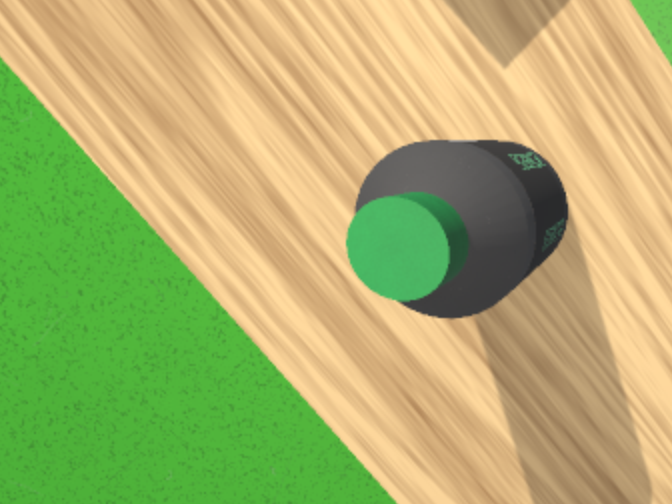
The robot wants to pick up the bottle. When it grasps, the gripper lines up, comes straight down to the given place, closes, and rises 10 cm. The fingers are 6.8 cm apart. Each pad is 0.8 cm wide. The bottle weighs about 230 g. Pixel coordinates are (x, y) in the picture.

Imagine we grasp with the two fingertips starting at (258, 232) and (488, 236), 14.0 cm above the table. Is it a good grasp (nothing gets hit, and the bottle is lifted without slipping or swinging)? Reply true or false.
true
